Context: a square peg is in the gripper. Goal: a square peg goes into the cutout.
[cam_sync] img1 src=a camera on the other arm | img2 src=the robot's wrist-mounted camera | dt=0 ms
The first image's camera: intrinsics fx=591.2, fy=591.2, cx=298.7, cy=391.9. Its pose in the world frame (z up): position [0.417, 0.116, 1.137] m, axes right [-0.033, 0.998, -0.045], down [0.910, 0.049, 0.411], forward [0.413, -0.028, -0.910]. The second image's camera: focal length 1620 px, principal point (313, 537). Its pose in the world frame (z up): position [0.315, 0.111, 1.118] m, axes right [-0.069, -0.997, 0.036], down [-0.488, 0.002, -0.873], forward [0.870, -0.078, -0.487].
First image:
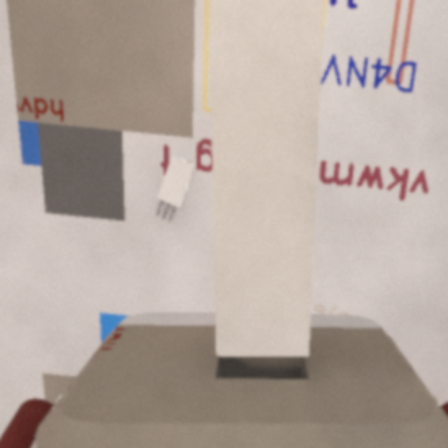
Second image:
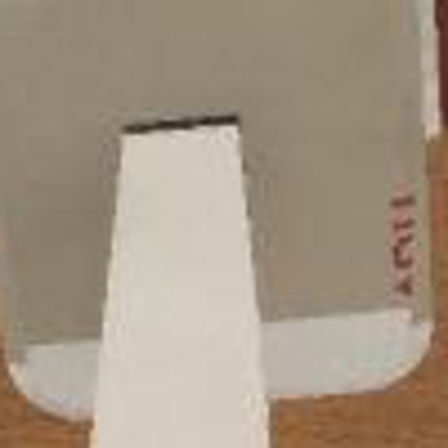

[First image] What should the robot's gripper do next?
It's lined up and straight, so push it straight in.
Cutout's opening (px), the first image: (261, 362)
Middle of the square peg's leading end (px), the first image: (262, 342)
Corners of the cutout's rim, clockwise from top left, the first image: (220, 348), (302, 349), (309, 379), (215, 378)
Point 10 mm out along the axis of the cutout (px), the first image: (262, 263)
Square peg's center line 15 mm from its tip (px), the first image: (263, 182)
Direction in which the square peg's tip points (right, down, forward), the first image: [-0.03, 0.92, 0.39]
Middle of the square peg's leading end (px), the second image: (187, 185)
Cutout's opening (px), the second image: (187, 175)
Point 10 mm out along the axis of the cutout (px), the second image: (188, 220)
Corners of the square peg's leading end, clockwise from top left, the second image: (123, 135), (237, 124), (248, 233), (139, 243)
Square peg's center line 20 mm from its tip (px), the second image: (188, 284)
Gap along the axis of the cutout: 2.2 mm
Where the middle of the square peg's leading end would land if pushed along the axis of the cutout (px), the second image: (187, 176)
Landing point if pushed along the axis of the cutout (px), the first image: (261, 362)
